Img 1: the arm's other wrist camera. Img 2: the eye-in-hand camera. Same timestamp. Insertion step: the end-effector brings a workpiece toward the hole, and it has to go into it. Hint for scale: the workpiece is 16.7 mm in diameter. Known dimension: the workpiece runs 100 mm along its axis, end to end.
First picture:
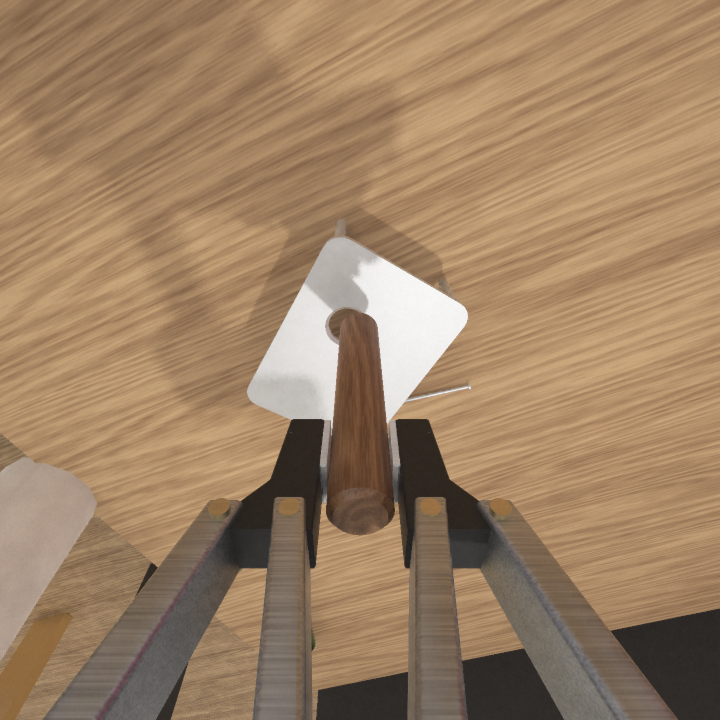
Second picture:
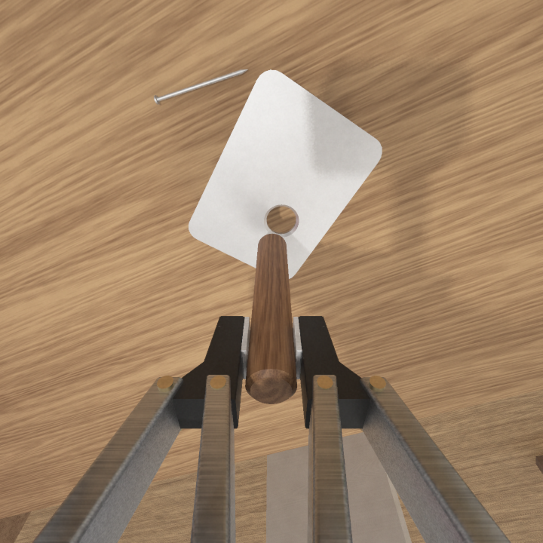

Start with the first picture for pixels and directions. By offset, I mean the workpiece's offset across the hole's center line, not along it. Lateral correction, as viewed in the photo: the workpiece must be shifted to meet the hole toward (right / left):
Left
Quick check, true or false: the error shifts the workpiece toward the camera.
True
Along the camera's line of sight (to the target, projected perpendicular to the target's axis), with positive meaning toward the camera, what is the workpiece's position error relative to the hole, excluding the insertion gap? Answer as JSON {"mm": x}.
{"mm": 8}
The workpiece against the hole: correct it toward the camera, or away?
away
